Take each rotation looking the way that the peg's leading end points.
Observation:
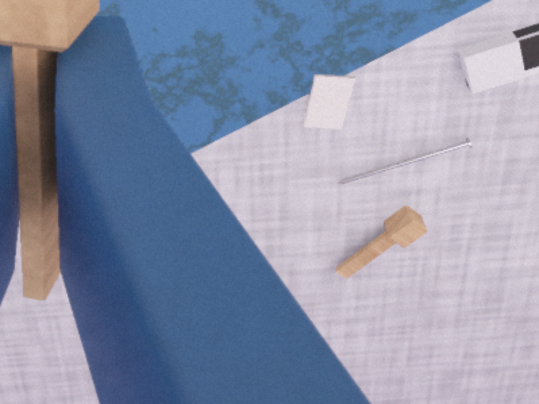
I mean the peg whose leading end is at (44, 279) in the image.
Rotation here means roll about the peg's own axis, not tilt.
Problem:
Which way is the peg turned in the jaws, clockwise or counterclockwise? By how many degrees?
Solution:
18° clockwise
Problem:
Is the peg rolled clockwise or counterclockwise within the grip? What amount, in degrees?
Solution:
18° clockwise
